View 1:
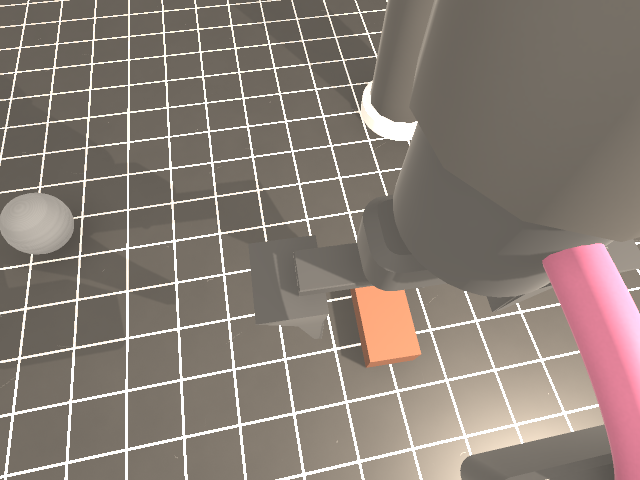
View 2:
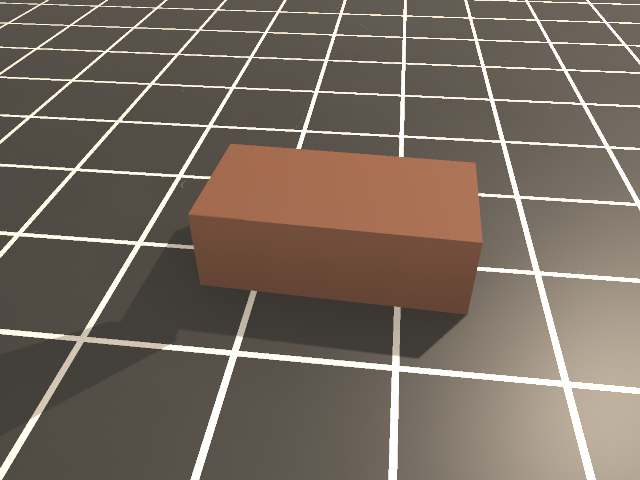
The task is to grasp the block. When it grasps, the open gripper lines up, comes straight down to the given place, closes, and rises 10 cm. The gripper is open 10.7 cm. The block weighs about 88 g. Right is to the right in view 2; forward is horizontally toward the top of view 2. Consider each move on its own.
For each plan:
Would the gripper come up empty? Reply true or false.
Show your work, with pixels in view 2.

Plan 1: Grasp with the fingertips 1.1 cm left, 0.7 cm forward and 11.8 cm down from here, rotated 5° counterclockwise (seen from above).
Open fingertips: [392, 398] and [388, 173]
Their height above the table: 0.5 cm
Way in: clear.
The fingers overlap it by 2.3 cm from their tips.
Width at the pads: 4.4 cm
Once gripped, the pads press on it about 5° from head-on.
Weight: about 88 g
Center of mass: [340, 222], 1.6 cm horizontally from the middle of where it's gripped
The pads can hold that.
Answer: false

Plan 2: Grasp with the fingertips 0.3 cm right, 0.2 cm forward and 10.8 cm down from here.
Open fingertips: [440, 387] and [440, 158]
Their height above the table: 1.5 cm
Way in: clear.
The fingers overlap it by 1.3 cm from their tips.
Width at the pads: 4.3 cm
Once gripped, the pads press on it head-on.
Weight: about 88 g
Center of mass: [340, 222], 3.2 cm horizontally from the middle of where it's gripped
The pads can hold that.
Answer: false

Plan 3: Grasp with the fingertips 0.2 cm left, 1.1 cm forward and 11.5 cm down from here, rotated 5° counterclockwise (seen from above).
Open fingertips: [429, 378] and [411, 161]
Their height above the table: 0.8 cm
Way in: clear.
The fingers overlap it by 2.0 cm from their tips.
Width at the pads: 4.3 cm
Once gripped, the pads press on it about 5° from head-on.
Weight: about 88 g
Center of mass: [340, 222], 2.6 cm horizontally from the middle of where it's gripped
The pads can hold that.
Answer: false
